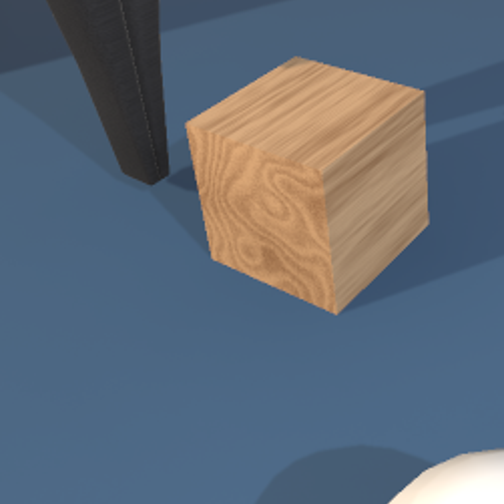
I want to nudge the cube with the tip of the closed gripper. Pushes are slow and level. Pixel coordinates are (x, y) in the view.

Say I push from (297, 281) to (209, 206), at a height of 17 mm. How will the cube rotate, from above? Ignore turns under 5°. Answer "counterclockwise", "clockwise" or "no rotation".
clockwise
